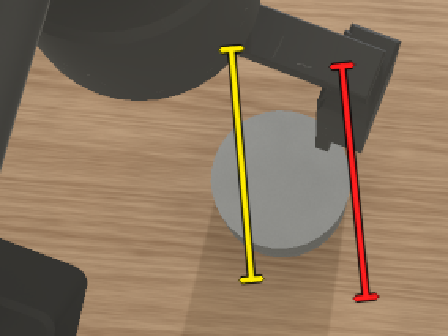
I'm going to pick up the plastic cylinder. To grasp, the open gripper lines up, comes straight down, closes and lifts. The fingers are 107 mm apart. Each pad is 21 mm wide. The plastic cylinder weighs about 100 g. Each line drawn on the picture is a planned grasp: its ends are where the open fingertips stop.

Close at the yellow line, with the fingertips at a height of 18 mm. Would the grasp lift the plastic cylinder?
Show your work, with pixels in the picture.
Open fingertips: (231, 49) and (251, 279)
Way in: clear.
The fingers overlap it by 22 mm from their tips.
Width at the pads: 57 mm
Once gripped, the pads press on it about 20° from head-on.
Weight: about 100 g
Center of mass: (281, 186), 17 mm horizontally from the middle of where it's gripped
The pads can hold that.
Answer: Yes.
